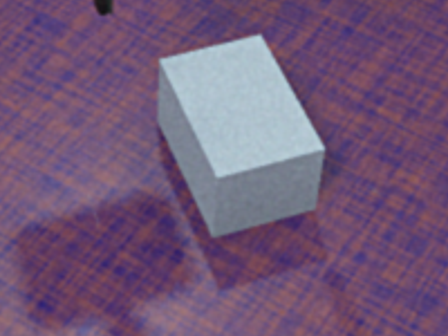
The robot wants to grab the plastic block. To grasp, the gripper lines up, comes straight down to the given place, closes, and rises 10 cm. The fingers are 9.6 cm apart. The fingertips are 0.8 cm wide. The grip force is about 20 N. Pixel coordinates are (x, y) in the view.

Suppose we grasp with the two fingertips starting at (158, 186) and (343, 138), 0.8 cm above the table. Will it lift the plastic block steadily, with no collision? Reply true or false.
true
